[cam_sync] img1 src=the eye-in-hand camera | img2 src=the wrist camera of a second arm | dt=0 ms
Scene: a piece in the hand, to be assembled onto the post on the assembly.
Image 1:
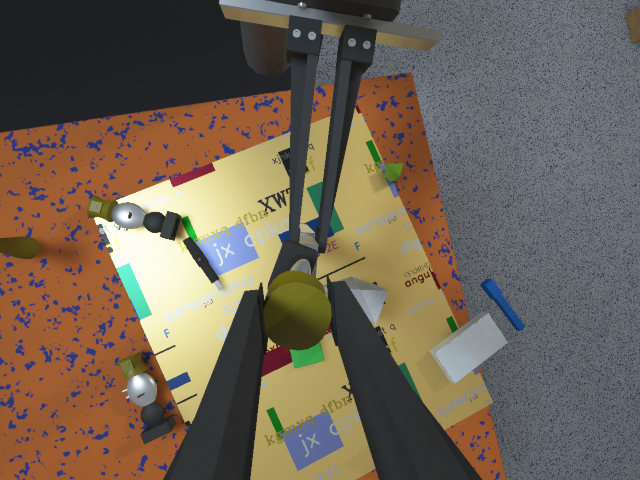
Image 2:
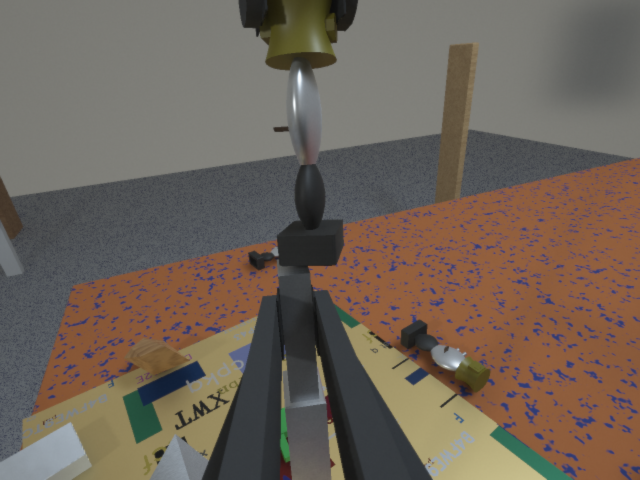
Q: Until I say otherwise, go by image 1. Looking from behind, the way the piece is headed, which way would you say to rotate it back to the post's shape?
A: Counterclockwise.
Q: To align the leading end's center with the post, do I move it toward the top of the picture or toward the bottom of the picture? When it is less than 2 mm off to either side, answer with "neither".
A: up
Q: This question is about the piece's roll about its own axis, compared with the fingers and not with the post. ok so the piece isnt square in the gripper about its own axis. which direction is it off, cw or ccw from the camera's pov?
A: cw
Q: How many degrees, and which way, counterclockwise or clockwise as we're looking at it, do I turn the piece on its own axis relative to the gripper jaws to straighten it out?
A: 26 degrees counterclockwise
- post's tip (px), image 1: (307, 260)
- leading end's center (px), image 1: (292, 267)
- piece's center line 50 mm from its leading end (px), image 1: (294, 290)
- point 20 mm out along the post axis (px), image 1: (310, 266)
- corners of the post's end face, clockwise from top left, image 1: (299, 243), (318, 244), (315, 277), (297, 276)
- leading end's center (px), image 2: (314, 254)
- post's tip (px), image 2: (292, 266)
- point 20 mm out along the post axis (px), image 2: (287, 210)
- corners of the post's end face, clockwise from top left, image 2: (276, 259), (304, 257), (310, 273), (277, 276)
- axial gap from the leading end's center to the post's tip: 2.1 mm
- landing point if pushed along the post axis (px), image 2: (314, 260)
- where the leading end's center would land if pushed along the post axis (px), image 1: (292, 266)
